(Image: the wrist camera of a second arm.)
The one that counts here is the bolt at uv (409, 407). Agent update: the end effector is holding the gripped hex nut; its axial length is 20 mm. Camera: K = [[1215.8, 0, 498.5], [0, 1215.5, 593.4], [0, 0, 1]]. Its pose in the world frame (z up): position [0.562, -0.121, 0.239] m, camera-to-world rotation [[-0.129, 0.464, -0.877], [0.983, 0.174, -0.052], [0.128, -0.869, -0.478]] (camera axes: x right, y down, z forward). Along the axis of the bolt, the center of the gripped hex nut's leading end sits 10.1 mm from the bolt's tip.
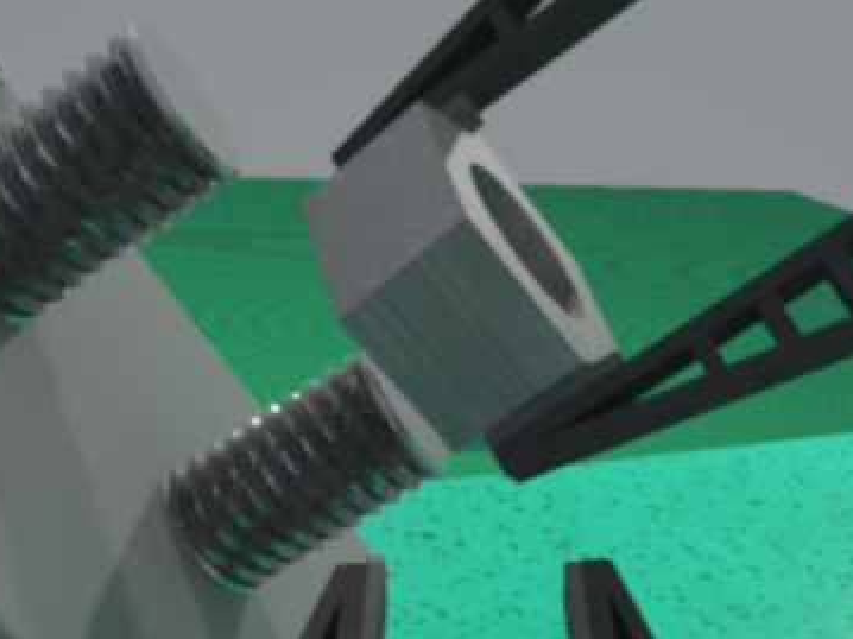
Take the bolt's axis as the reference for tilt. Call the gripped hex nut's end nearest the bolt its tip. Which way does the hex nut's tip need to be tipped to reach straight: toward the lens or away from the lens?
Toward the lens, by 7°.
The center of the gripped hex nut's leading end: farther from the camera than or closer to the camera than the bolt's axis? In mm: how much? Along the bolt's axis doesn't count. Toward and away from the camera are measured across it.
closer, 21.4 mm
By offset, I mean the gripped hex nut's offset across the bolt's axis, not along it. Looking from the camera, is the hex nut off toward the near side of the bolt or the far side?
Near side
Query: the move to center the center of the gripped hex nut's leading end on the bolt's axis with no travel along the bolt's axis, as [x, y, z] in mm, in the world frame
[-19.6, 5.6, -11.0]
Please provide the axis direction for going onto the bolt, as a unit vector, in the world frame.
[0.14, -0.76, -0.64]
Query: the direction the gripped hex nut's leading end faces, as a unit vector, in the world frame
[0.03, -0.70, -0.71]
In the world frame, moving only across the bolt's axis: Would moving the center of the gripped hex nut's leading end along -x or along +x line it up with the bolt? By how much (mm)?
-x, 19.6 mm
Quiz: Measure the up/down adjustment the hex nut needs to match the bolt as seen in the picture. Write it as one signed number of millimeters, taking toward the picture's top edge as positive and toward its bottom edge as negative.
-8.8 mm
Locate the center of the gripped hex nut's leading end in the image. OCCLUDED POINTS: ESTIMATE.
(410, 333)
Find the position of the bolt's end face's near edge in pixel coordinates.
(397, 416)
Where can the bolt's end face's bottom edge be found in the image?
(446, 466)
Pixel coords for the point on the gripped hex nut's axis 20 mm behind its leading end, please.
(526, 244)
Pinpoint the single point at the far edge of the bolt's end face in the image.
(420, 398)
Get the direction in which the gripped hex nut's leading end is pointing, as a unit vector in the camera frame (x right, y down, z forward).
[-0.78, 0.51, 0.36]
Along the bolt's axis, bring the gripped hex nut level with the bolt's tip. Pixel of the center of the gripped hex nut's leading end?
(350, 372)
